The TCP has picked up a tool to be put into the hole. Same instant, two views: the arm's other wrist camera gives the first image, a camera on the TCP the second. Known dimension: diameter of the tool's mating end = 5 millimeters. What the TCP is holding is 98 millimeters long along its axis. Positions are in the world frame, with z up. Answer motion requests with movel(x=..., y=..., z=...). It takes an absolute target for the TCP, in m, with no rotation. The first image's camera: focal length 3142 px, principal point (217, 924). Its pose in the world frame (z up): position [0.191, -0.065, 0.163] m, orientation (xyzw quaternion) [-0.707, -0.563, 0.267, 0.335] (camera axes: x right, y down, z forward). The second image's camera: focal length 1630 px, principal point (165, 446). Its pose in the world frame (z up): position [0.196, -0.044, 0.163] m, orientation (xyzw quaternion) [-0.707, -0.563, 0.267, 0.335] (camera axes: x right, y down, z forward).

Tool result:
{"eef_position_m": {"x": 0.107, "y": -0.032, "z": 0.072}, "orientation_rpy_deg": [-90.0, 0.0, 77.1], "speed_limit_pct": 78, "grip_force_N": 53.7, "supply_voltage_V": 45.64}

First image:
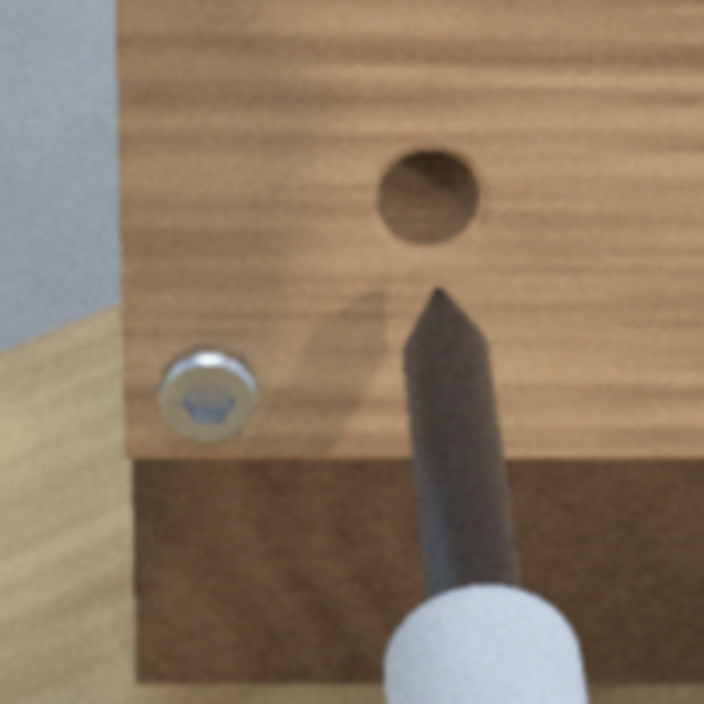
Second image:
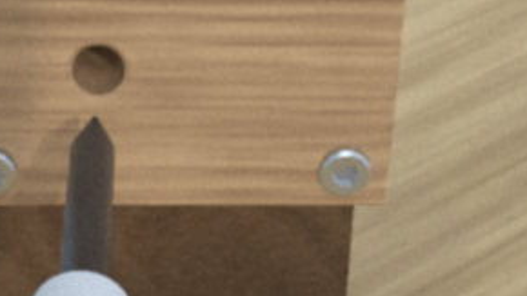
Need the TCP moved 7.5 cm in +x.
movel(x=0.182, y=-0.032, z=0.072)

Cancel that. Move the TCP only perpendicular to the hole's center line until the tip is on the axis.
movel(x=0.107, y=-0.032, z=0.072)
